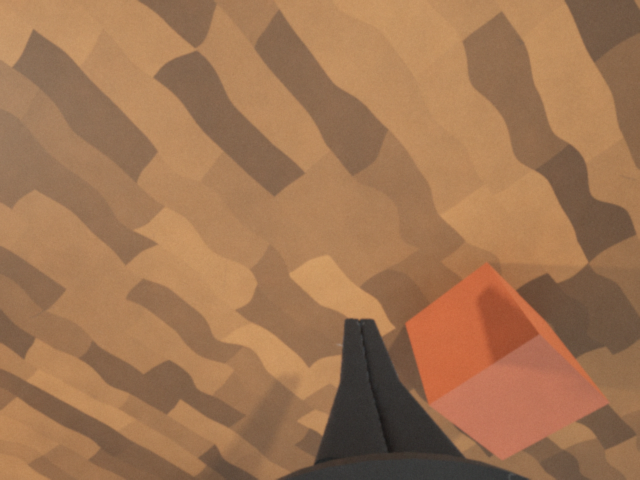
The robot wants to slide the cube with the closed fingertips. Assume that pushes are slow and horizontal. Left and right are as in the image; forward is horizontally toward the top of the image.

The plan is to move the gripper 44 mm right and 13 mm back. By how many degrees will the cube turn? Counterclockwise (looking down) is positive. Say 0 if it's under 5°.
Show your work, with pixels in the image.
The push goes from [359, 323] to [498, 356].
In the image, it goes mostly right.
The center of mass is at [494, 357]. Projected to the push's height, it's at [508, 385].
The push's line passes above the center of mass.
Pushing right, above the center of mass, turns it clockwise.
Answer: -16

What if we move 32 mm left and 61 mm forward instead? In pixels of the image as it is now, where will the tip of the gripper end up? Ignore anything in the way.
[232, 114]

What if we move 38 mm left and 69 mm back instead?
[251, 464]

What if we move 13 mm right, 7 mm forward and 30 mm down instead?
[388, 252]
